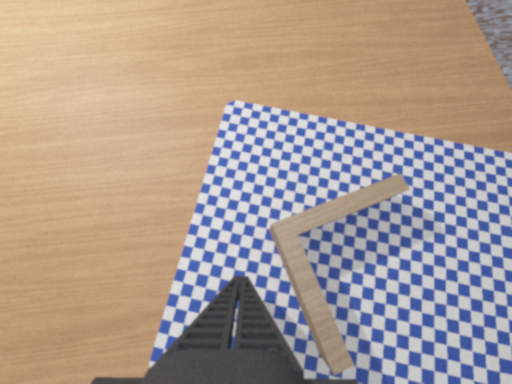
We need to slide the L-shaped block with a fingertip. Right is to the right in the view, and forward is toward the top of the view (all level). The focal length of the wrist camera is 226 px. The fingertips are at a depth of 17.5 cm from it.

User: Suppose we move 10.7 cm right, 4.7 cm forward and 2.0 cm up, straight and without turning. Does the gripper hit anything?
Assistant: Yes

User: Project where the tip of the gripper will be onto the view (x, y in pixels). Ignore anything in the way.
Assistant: (383, 215)

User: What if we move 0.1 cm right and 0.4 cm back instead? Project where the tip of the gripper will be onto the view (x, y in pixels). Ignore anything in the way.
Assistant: (242, 285)

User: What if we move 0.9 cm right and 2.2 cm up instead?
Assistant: (251, 283)

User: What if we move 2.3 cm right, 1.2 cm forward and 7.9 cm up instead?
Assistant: (281, 270)

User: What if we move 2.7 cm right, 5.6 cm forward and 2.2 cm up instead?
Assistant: (276, 202)
